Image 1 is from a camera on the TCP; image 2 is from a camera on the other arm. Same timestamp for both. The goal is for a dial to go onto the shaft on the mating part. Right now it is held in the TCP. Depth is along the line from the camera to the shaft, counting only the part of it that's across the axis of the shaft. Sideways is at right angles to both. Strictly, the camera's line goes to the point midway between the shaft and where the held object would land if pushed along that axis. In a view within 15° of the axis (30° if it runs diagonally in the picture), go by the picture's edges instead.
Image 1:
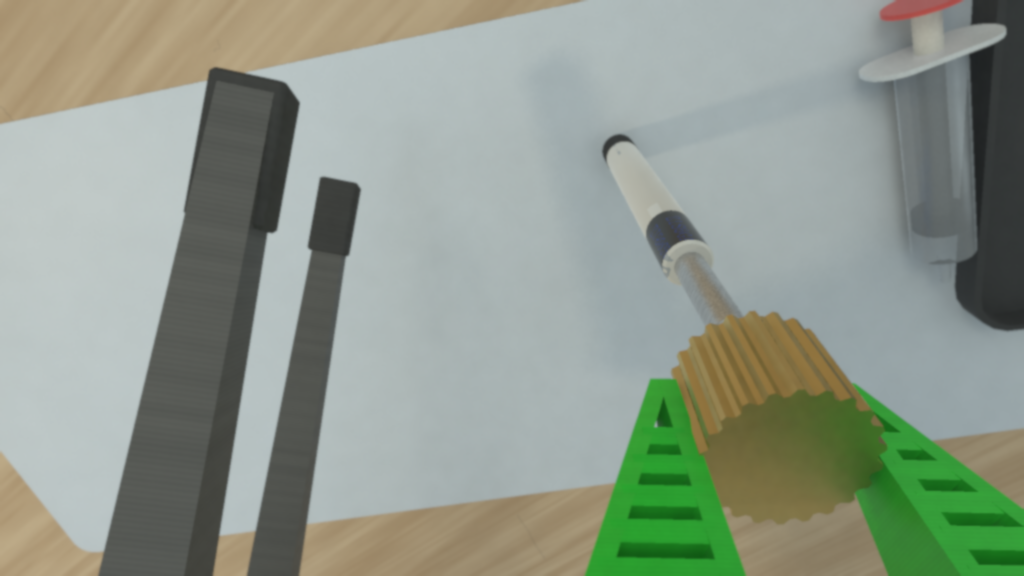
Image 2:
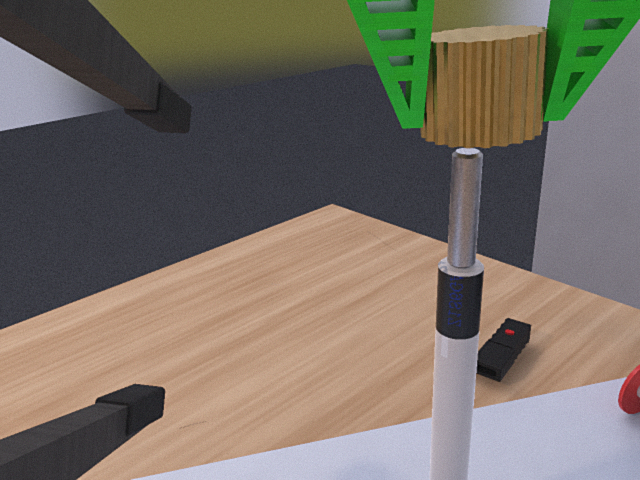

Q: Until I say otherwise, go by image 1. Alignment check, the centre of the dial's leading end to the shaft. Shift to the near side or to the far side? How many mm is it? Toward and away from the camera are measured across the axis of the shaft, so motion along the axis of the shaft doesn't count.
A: 4 mm to the near side

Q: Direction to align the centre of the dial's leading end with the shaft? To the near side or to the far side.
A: near side

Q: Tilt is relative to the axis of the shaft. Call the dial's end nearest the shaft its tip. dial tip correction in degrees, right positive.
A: -2
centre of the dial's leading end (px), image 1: [746, 374]
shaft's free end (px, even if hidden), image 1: [733, 335]
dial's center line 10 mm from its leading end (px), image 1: [766, 415]
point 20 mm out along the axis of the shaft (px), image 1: [781, 414]
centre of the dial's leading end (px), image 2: [479, 131]
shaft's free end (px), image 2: [467, 151]
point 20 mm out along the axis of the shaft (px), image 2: [473, 55]
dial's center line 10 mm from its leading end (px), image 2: [480, 82]
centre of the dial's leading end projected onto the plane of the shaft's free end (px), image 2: [478, 156]
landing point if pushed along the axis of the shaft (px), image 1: [735, 356]

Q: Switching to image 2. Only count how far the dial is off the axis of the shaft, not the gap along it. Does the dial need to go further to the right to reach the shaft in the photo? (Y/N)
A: N

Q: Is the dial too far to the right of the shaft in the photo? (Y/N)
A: Y

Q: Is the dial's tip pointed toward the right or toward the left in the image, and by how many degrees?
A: Toward the right, 3°
